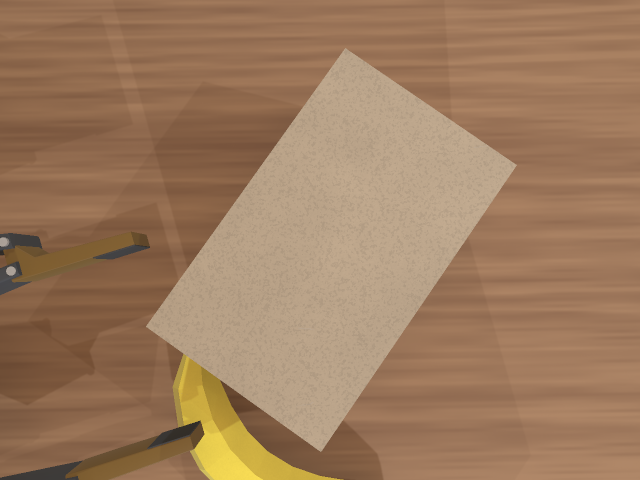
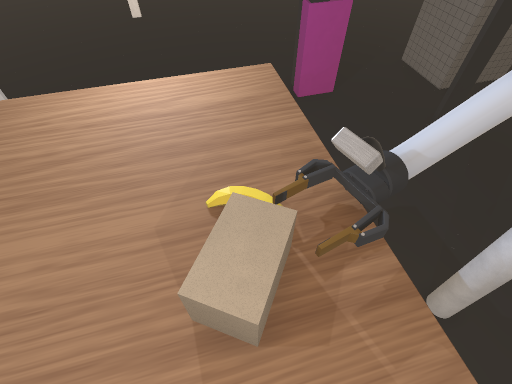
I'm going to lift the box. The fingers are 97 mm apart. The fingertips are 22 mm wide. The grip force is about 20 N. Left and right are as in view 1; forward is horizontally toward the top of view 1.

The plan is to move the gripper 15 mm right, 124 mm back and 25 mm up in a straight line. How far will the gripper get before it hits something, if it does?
All the way
